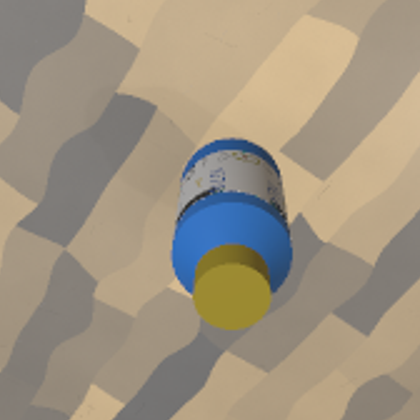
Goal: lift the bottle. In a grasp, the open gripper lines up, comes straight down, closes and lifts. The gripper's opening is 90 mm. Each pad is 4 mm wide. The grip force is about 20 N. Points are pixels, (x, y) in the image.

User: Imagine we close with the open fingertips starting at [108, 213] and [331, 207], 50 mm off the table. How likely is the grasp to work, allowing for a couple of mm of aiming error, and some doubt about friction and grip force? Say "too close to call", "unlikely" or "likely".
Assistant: too close to call
